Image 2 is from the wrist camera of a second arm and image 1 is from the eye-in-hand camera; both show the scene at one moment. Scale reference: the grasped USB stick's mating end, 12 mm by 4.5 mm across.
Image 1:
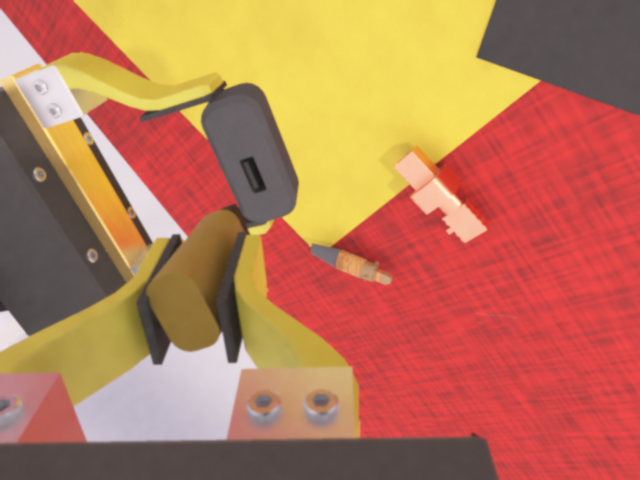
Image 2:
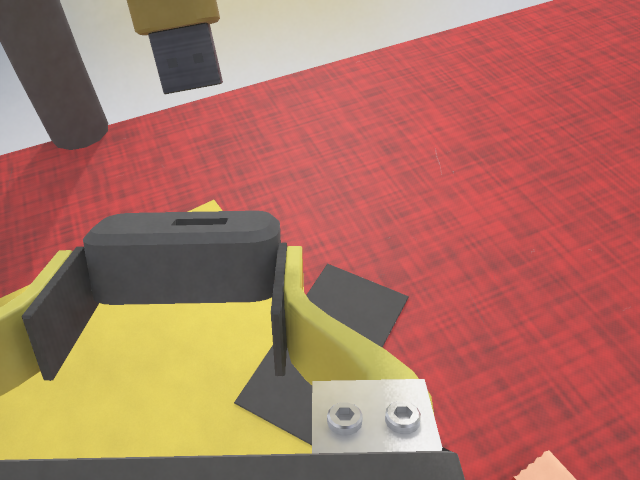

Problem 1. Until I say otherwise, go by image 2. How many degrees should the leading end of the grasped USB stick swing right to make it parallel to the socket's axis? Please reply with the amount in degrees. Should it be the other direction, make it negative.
-8.7

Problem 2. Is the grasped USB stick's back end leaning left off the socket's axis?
yes

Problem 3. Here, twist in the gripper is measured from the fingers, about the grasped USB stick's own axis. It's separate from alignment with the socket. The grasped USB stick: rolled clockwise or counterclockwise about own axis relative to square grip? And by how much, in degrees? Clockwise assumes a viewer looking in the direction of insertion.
19.2° counterclockwise

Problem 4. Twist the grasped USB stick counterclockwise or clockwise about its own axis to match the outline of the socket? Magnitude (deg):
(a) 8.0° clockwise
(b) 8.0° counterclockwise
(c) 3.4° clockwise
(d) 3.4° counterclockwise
c

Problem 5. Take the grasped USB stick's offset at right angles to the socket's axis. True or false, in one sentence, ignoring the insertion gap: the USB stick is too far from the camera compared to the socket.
False, it is not too far from the camera.

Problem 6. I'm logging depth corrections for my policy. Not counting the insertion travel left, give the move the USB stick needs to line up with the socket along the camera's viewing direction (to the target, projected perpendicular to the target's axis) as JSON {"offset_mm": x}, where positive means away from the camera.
{"offset_mm": 1.5}
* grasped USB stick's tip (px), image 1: (237, 224)
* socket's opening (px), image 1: (253, 175)
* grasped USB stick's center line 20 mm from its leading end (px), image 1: (220, 253)
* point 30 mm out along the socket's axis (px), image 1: (239, 219)
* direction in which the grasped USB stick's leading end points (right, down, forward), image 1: [0.07, -0.37, 0.93]
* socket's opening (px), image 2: (200, 221)
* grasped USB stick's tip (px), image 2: (194, 88)
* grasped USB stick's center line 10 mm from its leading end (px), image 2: (181, 38)
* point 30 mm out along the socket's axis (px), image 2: (187, 86)
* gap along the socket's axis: 29.5 mm
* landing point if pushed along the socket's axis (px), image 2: (206, 223)
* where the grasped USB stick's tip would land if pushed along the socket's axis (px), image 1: (251, 181)

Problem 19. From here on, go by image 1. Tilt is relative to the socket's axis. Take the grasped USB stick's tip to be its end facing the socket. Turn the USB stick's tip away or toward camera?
toward

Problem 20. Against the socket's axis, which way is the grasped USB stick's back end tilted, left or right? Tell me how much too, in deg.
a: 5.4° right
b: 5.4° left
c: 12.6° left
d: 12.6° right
b
